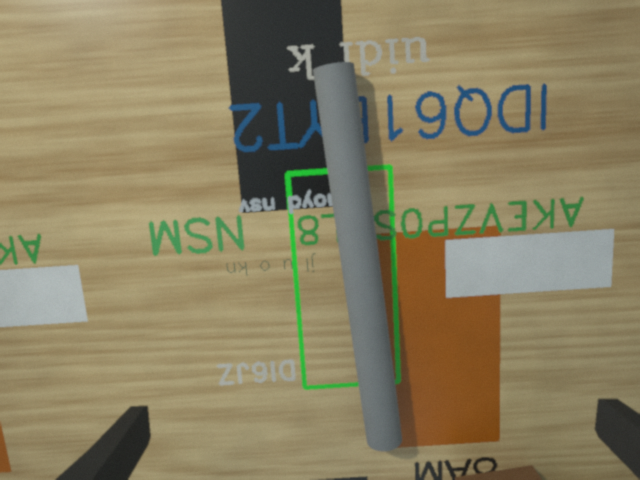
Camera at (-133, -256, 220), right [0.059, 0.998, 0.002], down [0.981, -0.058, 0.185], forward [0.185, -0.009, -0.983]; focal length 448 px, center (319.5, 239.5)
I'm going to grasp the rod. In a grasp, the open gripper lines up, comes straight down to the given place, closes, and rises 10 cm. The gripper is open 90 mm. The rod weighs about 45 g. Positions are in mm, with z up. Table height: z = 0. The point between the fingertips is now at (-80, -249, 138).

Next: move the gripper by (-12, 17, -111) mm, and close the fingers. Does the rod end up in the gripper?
No.

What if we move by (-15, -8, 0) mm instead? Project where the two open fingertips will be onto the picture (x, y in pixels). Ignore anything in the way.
(101, 352) and (561, 345)

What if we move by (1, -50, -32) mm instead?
(10, 365) and (339, 360)
